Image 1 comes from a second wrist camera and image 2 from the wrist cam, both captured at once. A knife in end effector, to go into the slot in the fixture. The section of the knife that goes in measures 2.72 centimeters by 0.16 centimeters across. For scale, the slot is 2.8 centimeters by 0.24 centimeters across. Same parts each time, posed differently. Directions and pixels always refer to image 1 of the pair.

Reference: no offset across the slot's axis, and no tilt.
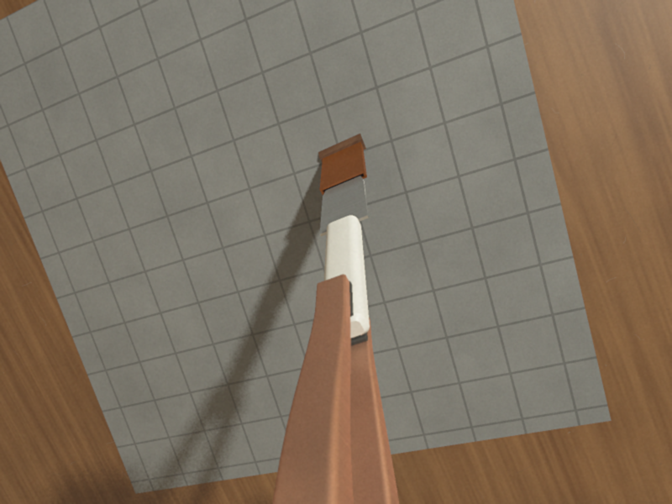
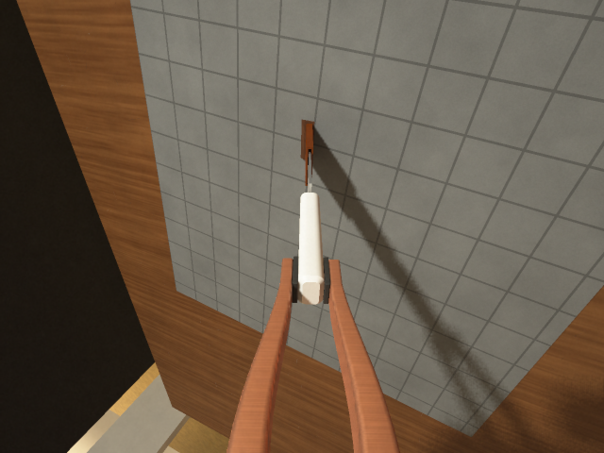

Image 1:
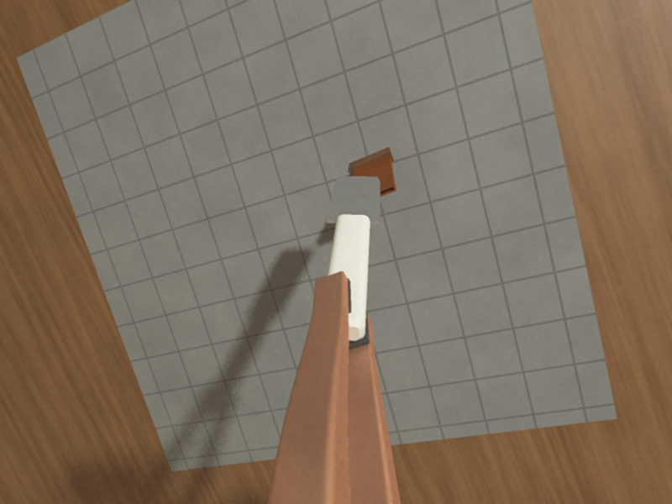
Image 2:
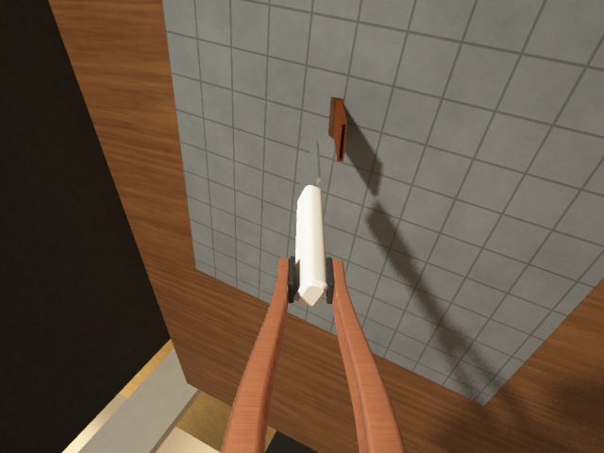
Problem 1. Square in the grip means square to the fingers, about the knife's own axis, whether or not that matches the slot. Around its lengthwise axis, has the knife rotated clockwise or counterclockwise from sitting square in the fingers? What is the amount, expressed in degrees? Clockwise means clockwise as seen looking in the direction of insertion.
clockwise, 23°
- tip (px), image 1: (358, 177)

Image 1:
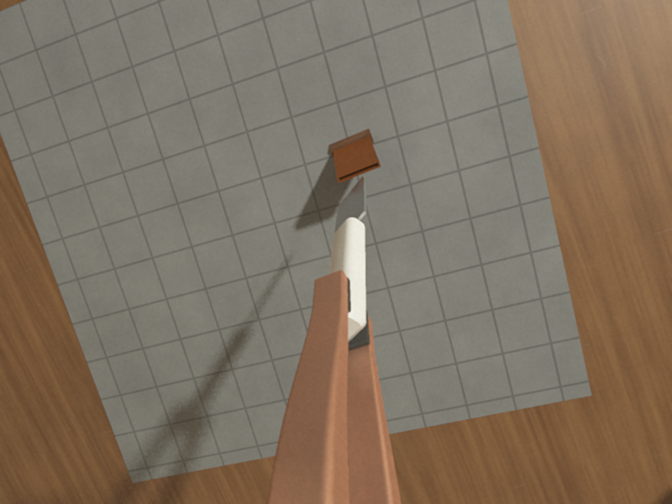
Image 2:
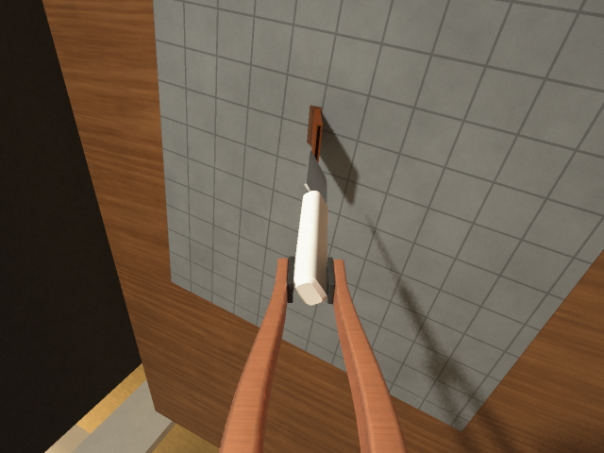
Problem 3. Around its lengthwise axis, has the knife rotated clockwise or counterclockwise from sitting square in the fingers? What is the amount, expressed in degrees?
counterclockwise, 30°
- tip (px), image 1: (351, 190)

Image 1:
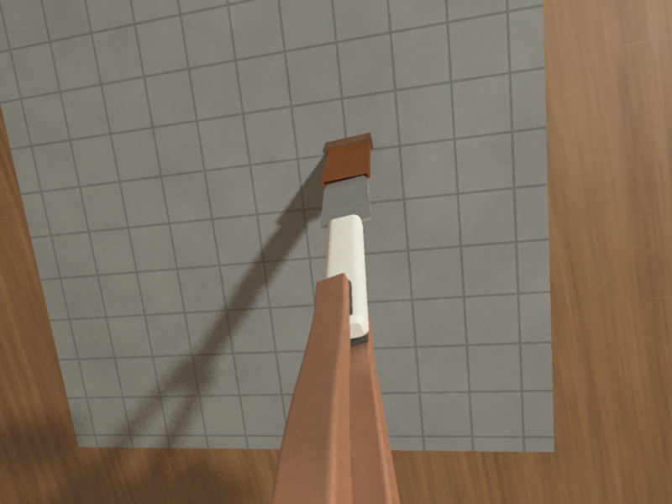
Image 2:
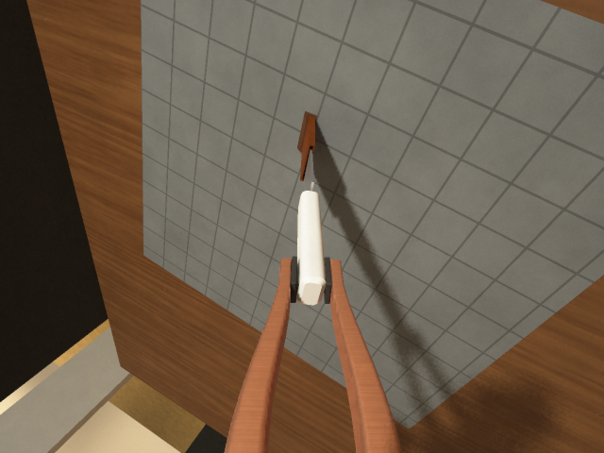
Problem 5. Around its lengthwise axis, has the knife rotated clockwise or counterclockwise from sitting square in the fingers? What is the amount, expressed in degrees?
clockwise, 9°
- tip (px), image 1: (345, 180)

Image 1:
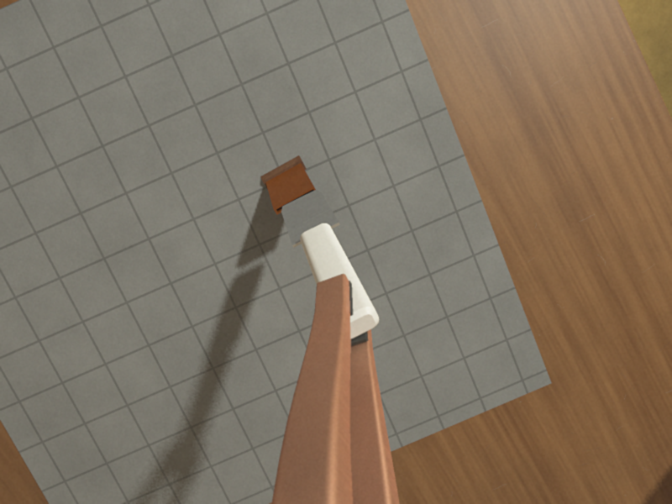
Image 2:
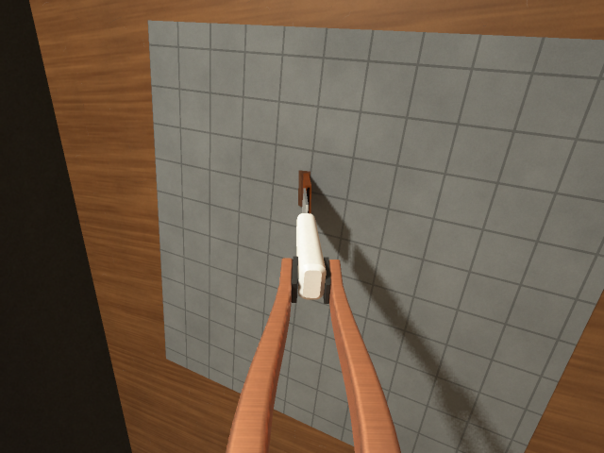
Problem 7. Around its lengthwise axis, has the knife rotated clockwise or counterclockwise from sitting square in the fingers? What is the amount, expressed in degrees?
clockwise, 2°
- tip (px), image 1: (299, 198)

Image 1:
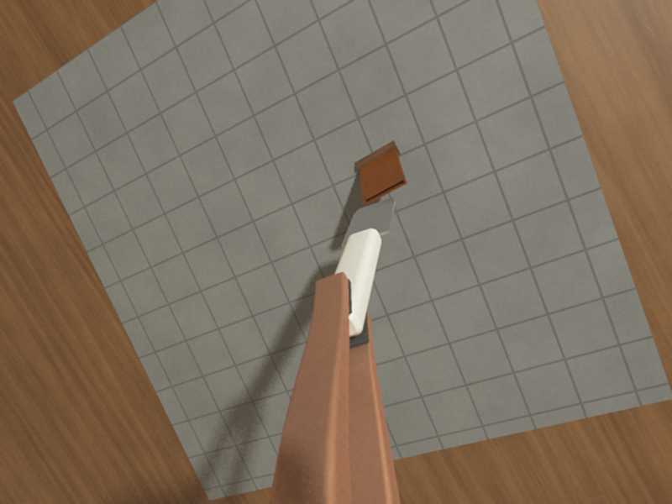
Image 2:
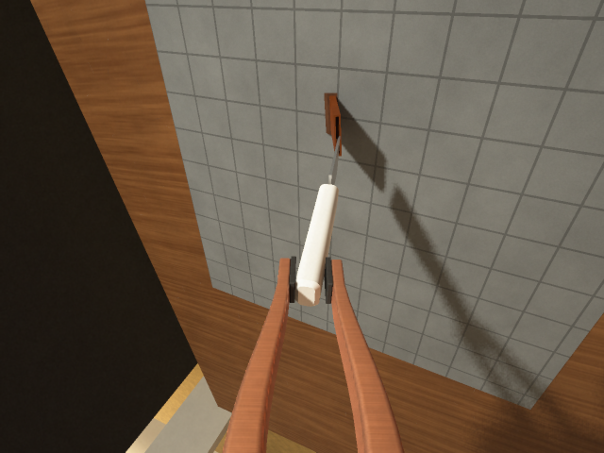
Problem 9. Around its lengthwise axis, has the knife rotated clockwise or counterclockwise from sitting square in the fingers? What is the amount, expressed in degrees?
counterclockwise, 1°
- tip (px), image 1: (375, 203)
